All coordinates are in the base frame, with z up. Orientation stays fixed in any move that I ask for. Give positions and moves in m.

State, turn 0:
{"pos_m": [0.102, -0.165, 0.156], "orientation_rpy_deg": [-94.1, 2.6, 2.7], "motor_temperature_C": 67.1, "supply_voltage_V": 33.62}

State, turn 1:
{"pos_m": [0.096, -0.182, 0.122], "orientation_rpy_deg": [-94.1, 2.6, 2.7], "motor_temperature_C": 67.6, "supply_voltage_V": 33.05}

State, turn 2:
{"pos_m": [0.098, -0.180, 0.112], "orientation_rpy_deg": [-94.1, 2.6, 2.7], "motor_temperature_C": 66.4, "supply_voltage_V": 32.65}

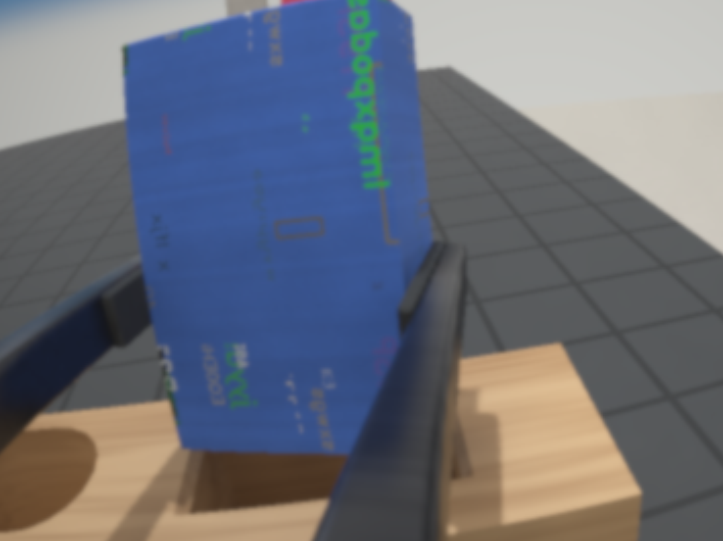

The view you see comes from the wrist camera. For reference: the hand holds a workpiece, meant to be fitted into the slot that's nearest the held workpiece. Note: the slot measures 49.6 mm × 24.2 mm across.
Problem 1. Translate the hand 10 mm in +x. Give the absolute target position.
[0.108, -0.180, 0.112]
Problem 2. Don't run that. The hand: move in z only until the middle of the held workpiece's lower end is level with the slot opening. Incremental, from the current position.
[0.000, 0.000, -0.004]
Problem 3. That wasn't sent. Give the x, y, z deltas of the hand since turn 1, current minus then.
[0.002, 0.002, -0.010]
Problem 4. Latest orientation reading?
[-94.1, 2.6, 2.7]
